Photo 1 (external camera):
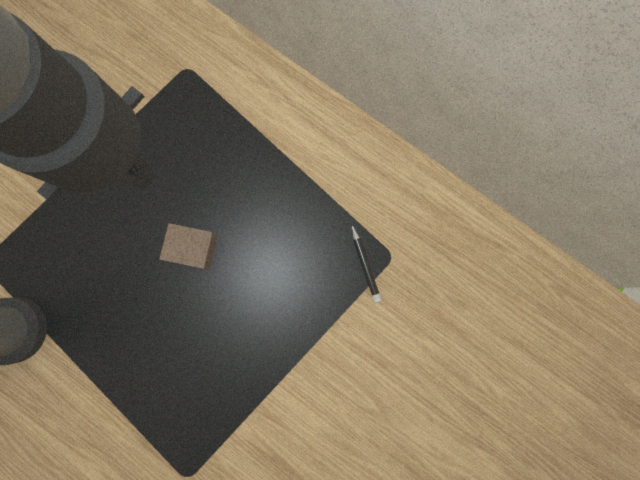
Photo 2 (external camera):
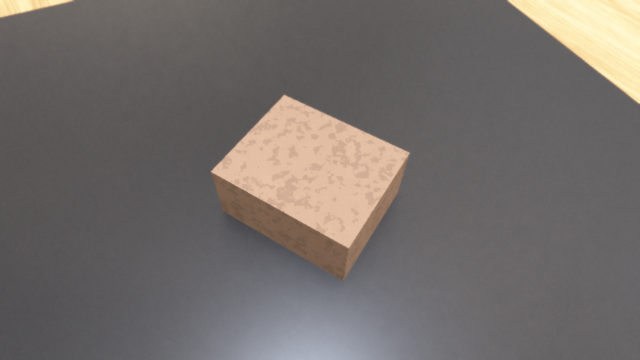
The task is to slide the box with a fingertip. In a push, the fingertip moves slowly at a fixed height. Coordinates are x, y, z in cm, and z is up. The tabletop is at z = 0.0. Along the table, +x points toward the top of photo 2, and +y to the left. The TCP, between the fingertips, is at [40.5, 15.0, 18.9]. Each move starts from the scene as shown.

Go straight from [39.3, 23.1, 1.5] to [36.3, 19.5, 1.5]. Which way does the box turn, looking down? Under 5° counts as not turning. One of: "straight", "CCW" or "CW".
CCW

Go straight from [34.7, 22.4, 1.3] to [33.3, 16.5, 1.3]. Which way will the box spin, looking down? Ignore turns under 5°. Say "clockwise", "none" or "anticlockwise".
anticlockwise

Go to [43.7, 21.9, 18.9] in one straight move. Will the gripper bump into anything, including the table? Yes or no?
No

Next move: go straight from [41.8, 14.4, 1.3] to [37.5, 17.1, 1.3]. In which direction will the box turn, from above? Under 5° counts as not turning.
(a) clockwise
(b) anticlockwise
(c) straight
c

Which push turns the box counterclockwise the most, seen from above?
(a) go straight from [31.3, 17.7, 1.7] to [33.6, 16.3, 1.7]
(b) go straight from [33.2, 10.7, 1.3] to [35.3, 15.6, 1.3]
(a)

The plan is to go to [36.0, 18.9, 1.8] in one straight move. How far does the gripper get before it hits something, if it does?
About 17.0 cm

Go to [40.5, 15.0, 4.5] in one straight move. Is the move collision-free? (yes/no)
yes

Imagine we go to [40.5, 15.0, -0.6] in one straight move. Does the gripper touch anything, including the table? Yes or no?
Yes

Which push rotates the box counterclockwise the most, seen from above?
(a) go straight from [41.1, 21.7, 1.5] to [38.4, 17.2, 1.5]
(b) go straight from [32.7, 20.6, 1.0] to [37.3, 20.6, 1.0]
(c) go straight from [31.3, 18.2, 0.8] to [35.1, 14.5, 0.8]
(c)
